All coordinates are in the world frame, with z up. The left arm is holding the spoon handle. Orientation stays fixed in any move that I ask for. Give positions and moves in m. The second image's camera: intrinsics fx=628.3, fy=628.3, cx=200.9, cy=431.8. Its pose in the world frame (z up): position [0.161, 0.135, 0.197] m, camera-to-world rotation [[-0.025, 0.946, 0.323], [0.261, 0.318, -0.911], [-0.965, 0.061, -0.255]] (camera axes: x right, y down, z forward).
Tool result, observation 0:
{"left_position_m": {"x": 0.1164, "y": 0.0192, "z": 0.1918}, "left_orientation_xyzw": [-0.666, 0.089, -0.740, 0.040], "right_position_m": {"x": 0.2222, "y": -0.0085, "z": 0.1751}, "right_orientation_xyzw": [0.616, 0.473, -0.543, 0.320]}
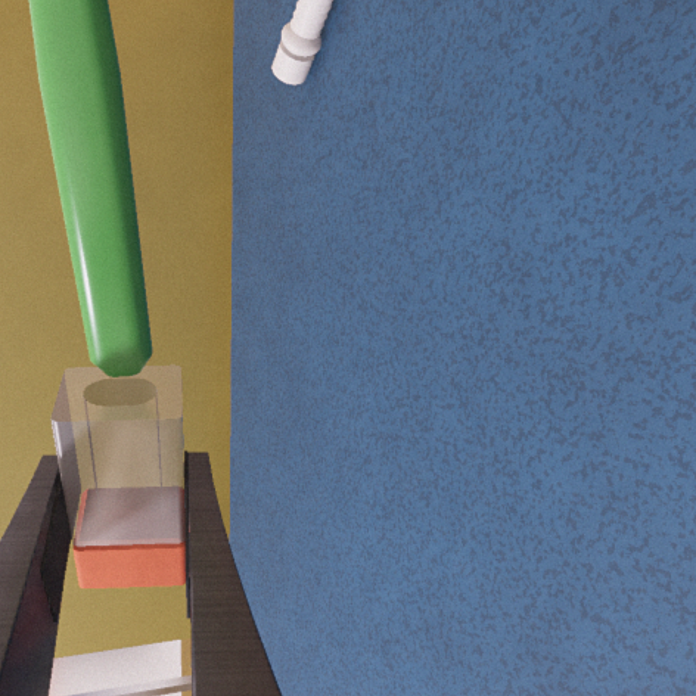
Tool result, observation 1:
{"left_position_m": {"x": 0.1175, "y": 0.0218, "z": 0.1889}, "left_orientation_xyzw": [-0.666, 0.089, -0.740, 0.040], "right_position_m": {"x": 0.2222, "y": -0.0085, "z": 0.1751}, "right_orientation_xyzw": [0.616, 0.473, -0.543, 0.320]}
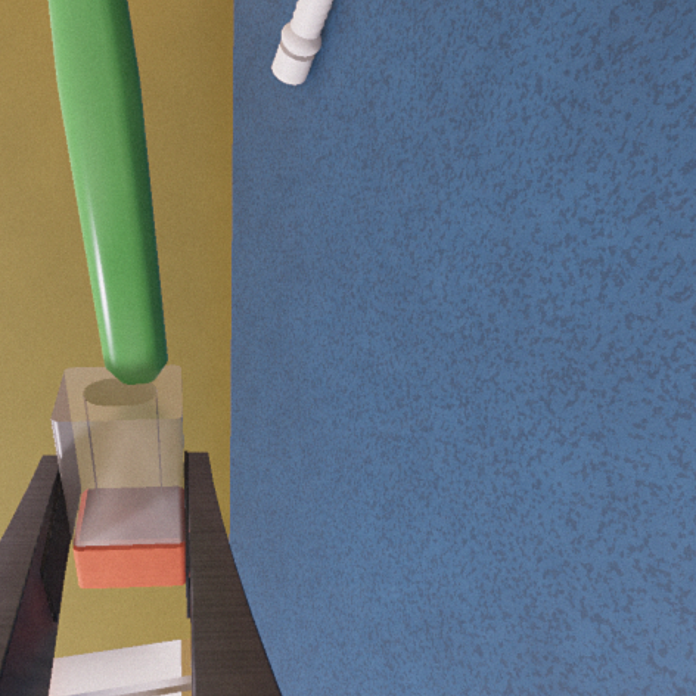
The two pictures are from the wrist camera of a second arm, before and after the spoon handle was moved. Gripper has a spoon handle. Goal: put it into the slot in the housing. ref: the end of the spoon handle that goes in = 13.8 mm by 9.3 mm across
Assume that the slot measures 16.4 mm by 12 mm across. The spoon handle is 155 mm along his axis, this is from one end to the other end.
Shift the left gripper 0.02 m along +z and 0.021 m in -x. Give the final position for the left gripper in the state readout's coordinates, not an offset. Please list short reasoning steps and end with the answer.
Now at {"x": 0.1175, "y": 0.0218, "z": 0.1889}
Move by {"x": -0.0210, "y": 0.0000, "z": 0.0200}
x: 0.1175 - 0.0210 = 0.0965
y: 0.0218 + 0.0000 = 0.0218
z: 0.1889 + 0.0200 = 0.2089
Answer: {"x": 0.0965, "y": 0.0218, "z": 0.2089}
